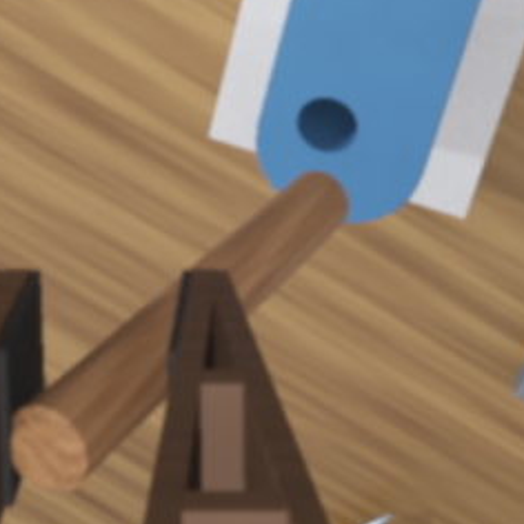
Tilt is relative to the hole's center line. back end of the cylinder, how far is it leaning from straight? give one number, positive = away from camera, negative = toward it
-4°
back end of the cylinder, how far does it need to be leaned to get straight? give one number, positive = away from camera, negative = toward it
+4°
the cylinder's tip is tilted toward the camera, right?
no
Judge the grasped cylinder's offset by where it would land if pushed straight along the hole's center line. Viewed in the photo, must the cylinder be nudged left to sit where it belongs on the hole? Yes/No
Yes
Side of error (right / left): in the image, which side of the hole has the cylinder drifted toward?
Right
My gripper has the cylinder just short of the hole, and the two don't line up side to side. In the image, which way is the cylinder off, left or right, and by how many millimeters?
Right, 3 mm
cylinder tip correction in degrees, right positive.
-14
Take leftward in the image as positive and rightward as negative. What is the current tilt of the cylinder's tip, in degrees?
-14°
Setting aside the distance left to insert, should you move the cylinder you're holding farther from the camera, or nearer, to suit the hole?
Farther
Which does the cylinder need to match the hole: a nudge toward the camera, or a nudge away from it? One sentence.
It needs a nudge away from the camera.
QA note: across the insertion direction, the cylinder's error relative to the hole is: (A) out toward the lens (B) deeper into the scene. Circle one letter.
A
